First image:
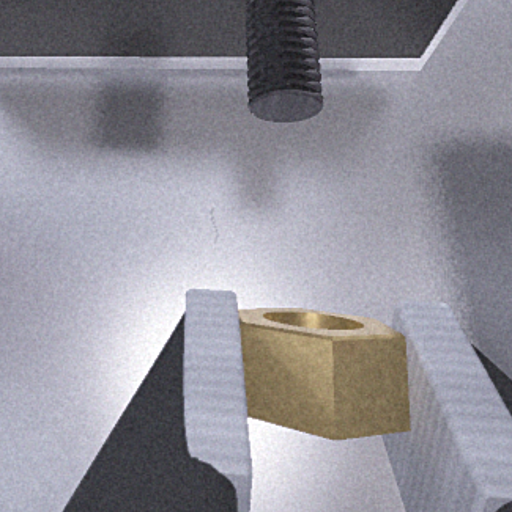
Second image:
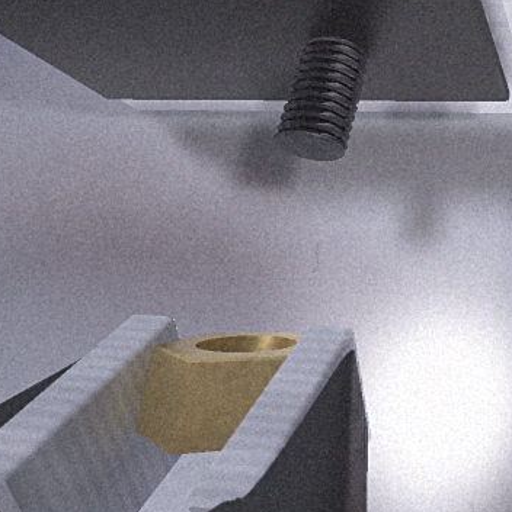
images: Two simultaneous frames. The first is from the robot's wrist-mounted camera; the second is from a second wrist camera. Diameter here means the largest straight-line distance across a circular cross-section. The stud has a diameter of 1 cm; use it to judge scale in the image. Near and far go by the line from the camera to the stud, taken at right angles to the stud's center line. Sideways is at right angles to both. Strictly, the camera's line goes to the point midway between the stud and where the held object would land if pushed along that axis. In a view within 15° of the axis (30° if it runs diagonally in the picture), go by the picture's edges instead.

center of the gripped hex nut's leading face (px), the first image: (312, 320)
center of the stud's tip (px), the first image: (285, 109)
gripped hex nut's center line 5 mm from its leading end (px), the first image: (313, 370)
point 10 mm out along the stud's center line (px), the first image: (289, 182)
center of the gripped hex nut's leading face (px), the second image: (247, 343)
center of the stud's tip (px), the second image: (309, 148)
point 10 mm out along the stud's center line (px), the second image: (289, 216)
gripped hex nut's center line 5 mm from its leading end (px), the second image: (239, 390)
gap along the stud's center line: 26 mm
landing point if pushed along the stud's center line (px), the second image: (308, 141)
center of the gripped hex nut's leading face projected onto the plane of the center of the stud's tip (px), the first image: (296, 101)

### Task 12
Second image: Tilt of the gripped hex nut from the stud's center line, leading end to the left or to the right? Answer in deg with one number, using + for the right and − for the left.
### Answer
-7

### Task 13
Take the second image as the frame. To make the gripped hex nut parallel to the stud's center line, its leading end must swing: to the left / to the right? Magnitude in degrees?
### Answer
right, 7 deg

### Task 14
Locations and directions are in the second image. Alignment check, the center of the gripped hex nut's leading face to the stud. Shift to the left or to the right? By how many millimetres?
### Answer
0 mm

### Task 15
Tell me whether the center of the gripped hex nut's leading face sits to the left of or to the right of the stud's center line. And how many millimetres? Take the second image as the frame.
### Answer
0 mm

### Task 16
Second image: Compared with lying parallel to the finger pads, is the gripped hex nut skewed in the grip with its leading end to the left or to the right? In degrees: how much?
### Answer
right, 1 deg

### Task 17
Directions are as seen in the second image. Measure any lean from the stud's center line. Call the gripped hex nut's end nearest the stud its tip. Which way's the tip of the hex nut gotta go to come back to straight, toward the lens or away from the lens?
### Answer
Away

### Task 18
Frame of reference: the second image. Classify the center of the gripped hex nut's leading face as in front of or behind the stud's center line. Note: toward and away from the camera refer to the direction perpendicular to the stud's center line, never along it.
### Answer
in front

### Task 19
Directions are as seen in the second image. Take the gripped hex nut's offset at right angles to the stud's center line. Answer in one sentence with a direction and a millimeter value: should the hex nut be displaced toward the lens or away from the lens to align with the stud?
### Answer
It should be displaced 3 mm away from the lens.

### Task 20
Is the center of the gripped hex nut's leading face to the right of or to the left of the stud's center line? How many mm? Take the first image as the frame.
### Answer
right, 1 mm
